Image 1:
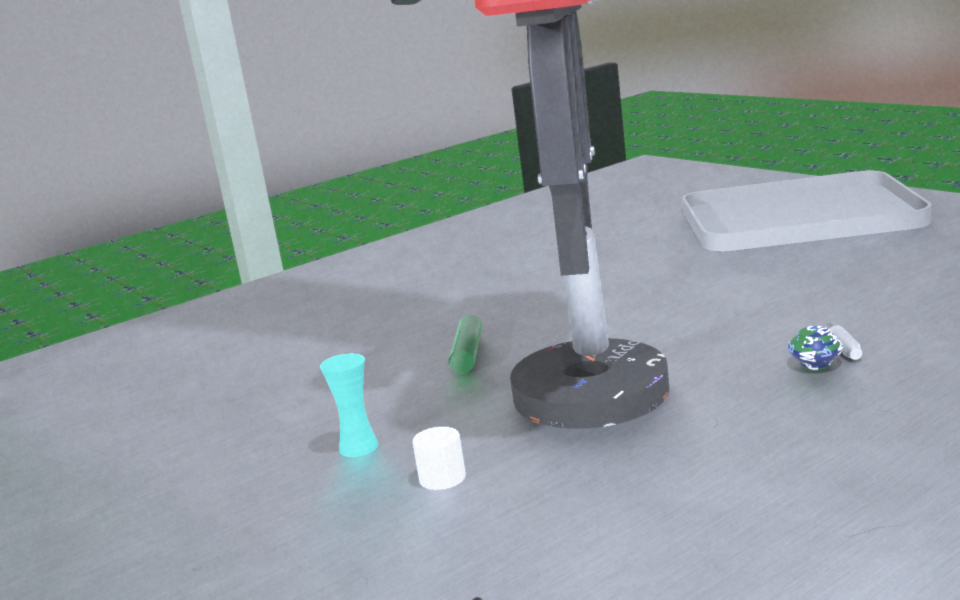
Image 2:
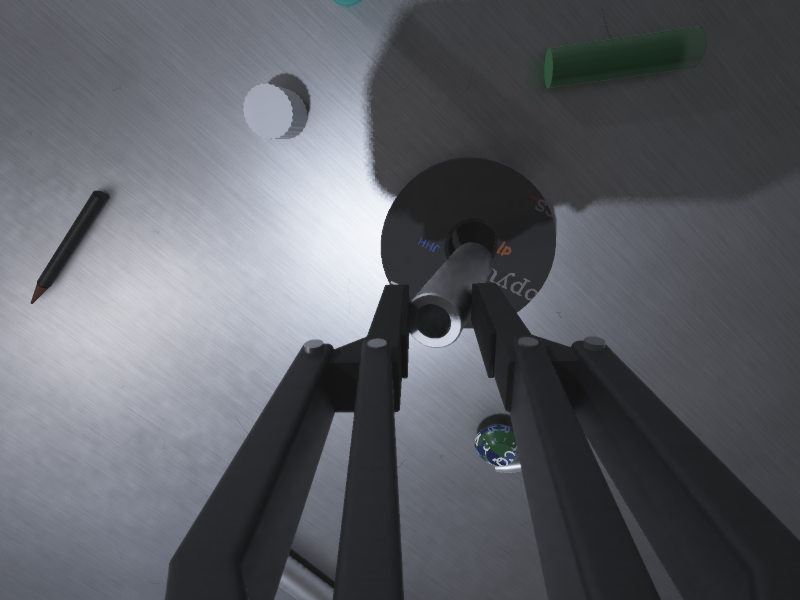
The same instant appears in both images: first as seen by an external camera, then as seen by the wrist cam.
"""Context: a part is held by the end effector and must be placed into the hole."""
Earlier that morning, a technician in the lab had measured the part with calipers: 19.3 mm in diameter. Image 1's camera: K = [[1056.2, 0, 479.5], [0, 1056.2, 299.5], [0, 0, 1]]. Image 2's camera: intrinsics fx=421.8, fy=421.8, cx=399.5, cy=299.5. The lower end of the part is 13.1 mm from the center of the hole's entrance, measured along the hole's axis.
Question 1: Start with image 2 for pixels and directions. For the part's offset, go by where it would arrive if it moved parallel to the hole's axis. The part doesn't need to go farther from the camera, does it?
No, it doesn't.
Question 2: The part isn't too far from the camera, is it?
Yes, it is.
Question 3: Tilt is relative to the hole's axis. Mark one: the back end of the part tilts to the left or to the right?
left
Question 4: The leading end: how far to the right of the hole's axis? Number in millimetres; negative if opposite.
-3
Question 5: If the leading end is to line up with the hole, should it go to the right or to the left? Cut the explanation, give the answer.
right
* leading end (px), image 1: (591, 345)
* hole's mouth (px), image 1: (586, 366)
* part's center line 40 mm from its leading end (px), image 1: (582, 284)
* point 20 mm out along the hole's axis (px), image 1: (582, 332)
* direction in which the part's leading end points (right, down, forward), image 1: [0.17, 0.82, 0.55]
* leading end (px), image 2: (471, 262)
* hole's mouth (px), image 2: (473, 247)
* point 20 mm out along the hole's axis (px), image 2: (476, 258)
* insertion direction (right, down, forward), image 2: [0.09, -0.36, 0.93]
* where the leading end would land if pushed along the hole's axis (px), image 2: (470, 255)
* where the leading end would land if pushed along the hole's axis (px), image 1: (593, 367)
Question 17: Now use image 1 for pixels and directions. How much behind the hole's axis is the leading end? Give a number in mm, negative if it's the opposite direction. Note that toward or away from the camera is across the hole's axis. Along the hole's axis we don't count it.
-2
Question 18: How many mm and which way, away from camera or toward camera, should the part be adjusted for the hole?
2 mm away from the camera.
